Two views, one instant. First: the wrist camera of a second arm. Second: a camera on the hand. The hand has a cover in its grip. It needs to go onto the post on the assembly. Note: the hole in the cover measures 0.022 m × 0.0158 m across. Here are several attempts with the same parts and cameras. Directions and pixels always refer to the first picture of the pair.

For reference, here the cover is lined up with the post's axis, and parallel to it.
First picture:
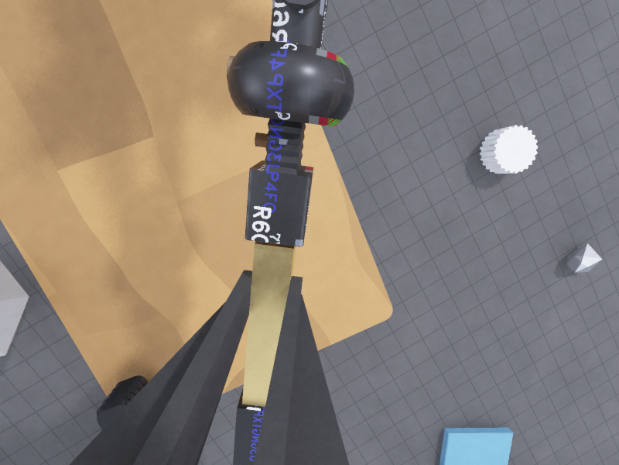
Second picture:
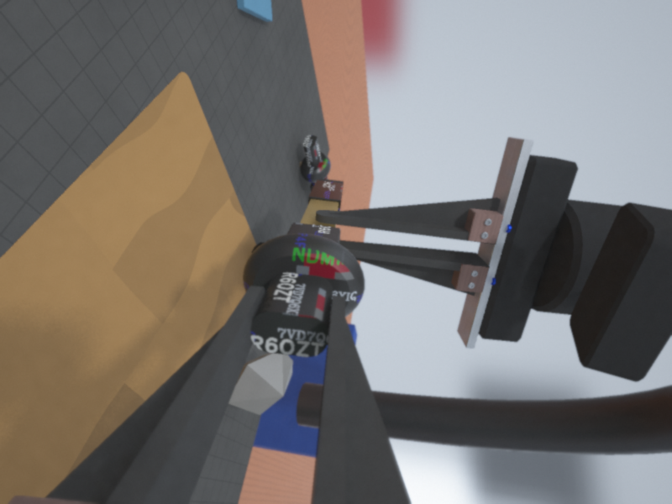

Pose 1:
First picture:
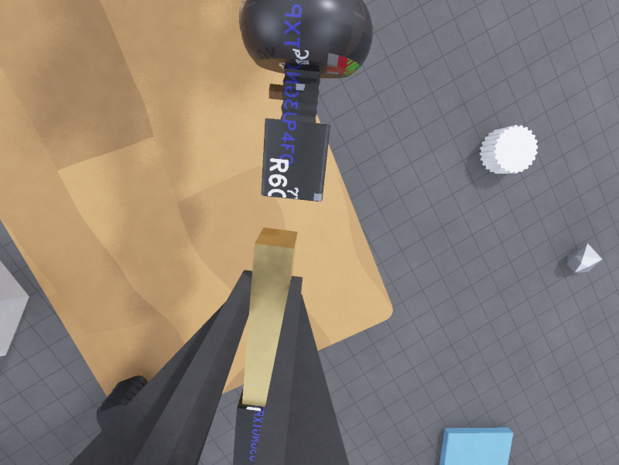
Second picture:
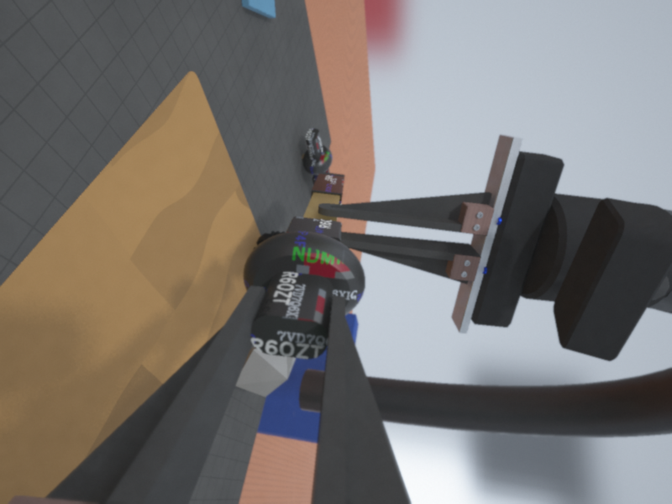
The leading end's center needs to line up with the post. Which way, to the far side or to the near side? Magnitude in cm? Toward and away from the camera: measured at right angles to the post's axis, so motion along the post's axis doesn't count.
0.04 cm to the far side
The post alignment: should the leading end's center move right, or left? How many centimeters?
0.44 cm left
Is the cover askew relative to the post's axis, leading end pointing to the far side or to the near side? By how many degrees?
0°
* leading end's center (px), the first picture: (294, 191)
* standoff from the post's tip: 1.85 cm

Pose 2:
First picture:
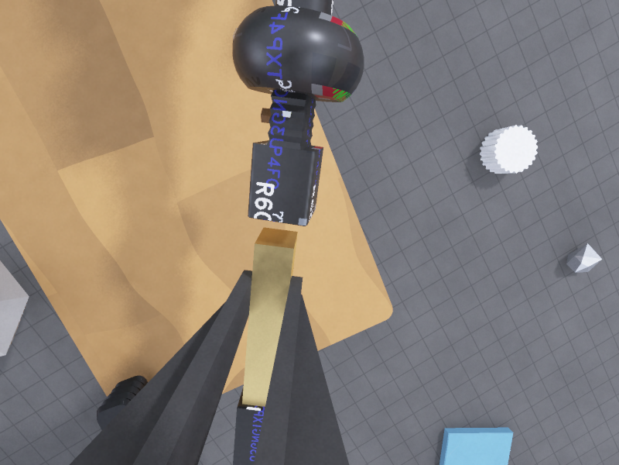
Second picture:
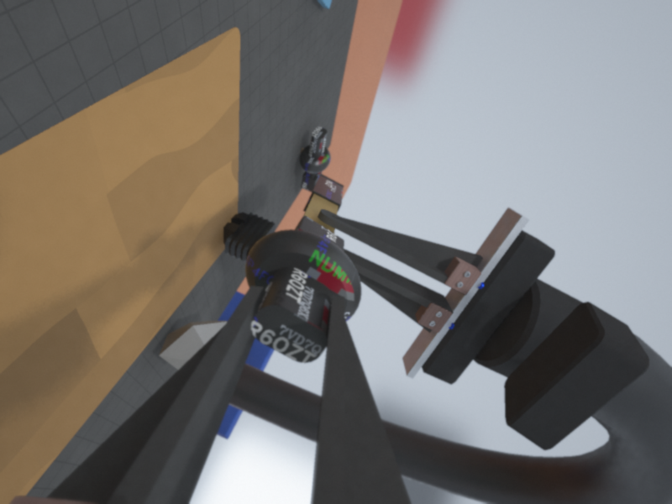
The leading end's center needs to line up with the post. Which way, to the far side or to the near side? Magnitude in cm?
0.17 cm to the far side
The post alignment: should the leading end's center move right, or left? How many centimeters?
0.16 cm left
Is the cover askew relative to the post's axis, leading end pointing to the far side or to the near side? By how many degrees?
0°
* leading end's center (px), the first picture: (284, 212)
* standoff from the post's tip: 1.03 cm

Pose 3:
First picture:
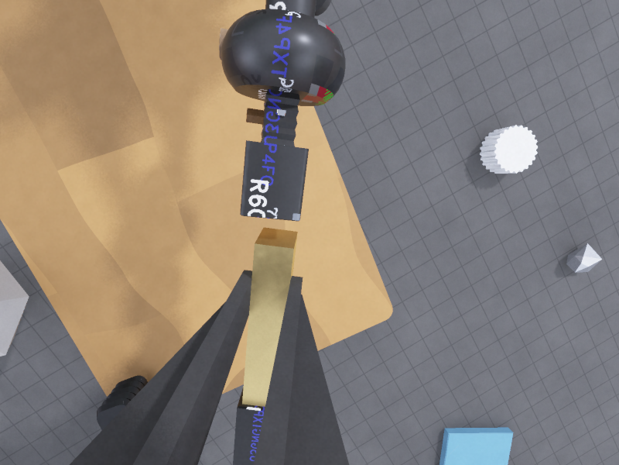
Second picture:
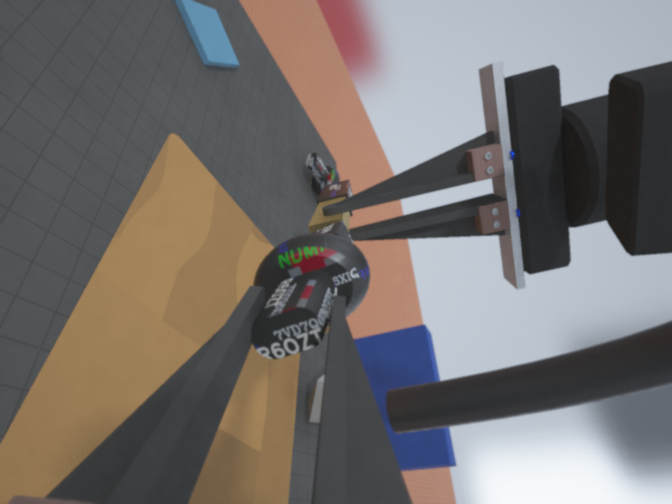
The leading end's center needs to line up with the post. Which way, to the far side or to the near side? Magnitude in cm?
0.06 cm to the near side
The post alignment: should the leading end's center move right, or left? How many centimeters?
0.41 cm right
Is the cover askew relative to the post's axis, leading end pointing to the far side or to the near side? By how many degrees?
5° to the near side
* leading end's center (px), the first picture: (269, 211)
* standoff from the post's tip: 0.96 cm

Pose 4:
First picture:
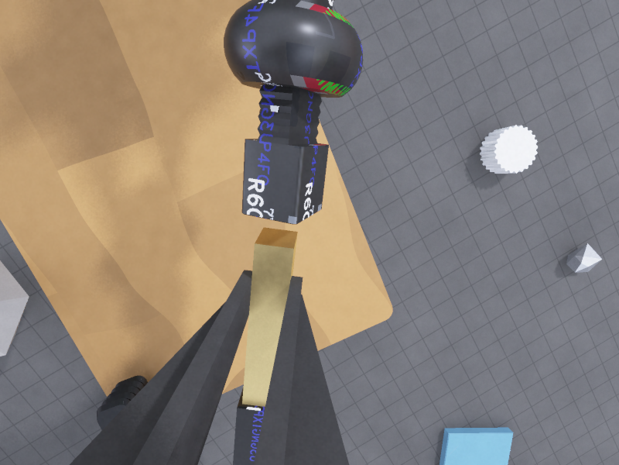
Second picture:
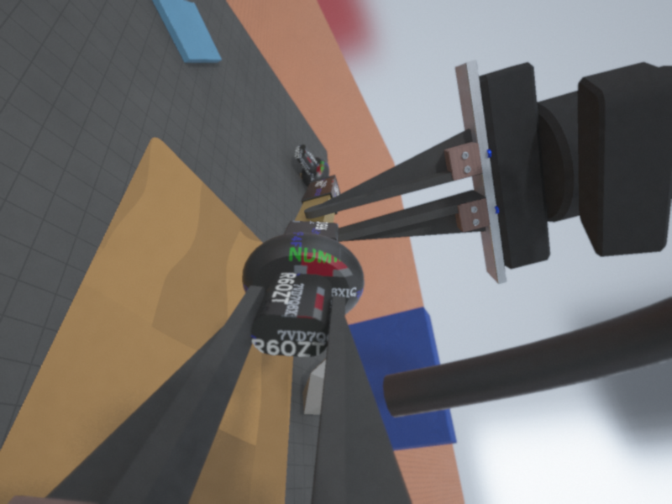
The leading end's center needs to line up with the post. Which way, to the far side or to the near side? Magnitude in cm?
0.39 cm to the far side
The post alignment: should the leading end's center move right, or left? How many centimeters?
0.15 cm left
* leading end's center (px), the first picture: (284, 211)
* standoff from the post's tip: 1.15 cm
